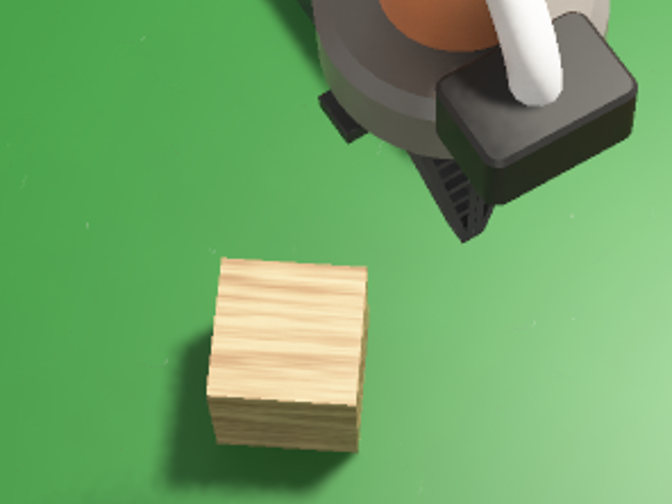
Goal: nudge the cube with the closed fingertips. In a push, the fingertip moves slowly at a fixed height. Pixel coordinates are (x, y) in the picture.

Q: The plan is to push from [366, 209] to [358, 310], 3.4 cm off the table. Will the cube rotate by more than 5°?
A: Yes
